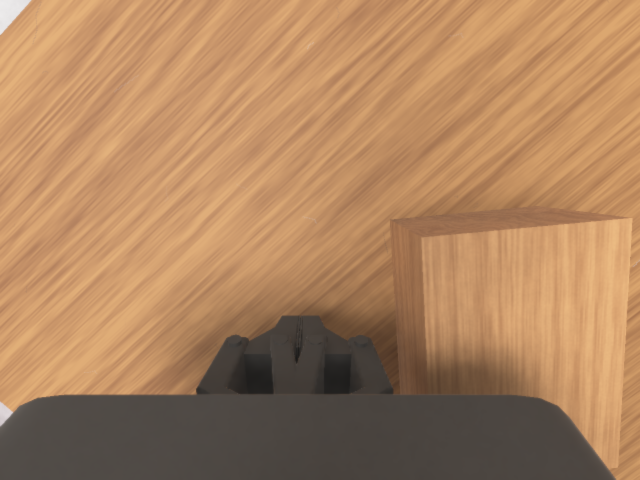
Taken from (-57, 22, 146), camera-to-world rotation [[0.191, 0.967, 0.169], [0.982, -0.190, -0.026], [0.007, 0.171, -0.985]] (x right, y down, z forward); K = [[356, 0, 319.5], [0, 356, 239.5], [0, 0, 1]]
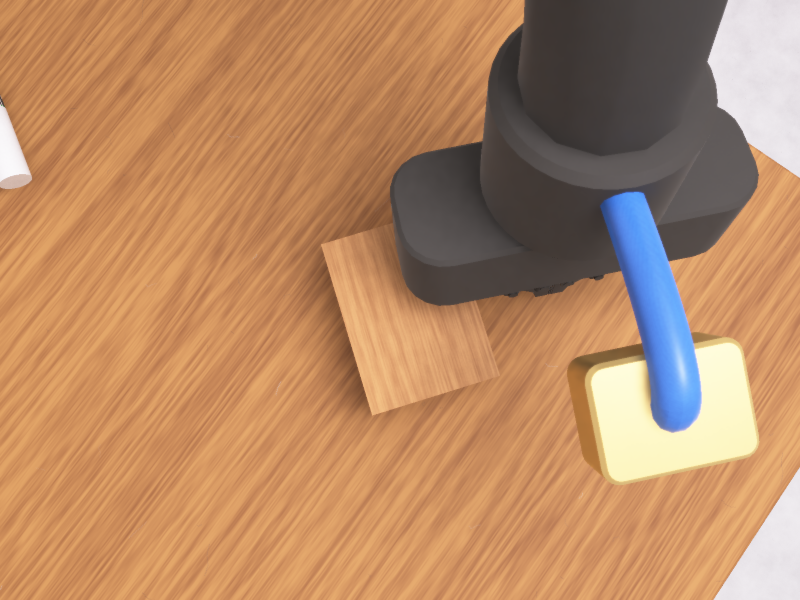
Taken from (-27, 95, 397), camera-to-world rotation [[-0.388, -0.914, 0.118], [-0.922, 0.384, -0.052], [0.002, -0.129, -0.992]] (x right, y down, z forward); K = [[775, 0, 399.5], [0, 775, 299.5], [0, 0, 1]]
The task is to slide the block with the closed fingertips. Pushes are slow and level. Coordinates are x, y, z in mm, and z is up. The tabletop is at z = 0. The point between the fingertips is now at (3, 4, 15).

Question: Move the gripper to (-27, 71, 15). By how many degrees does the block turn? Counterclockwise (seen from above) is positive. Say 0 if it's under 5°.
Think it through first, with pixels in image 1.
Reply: The push goes from (301, 339) to (462, 232).
In image 1, it goes mostly right.
The center of mass is at (490, 329). Projected to the push's height, it's at (481, 321).
The push's line passes above the center of mass.
Pushing right, above the center of mass, turns it clockwise.
Answer: -17

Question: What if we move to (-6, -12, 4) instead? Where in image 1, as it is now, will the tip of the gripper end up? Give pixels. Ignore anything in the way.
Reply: (260, 315)

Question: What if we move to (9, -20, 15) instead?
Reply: (246, 365)

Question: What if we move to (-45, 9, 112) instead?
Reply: (207, 318)
